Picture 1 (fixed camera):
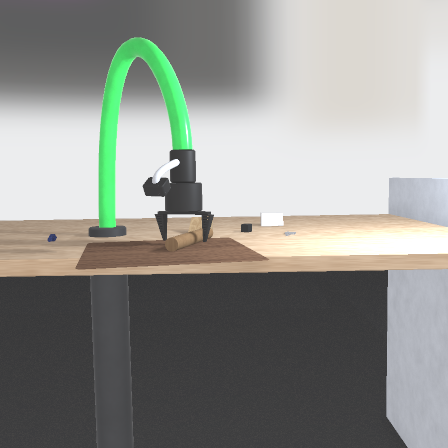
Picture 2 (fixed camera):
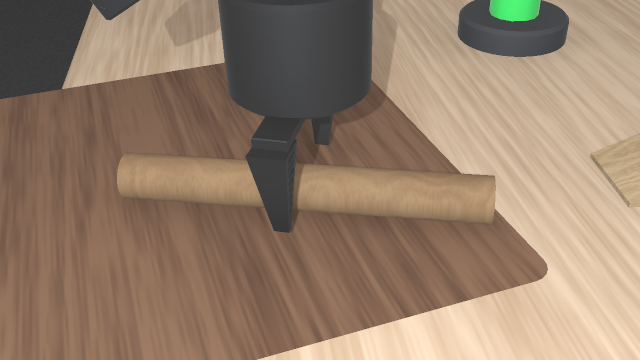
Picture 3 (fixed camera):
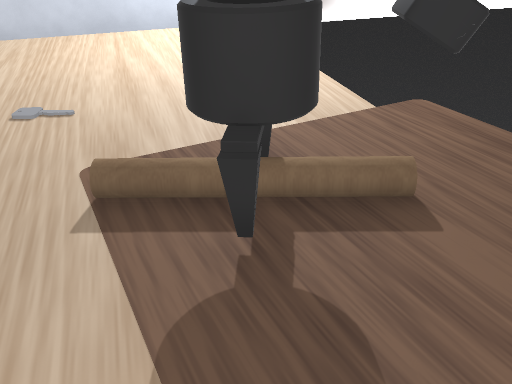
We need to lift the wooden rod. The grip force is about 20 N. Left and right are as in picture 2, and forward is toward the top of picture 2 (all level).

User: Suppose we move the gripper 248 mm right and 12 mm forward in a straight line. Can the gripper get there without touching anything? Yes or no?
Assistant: No
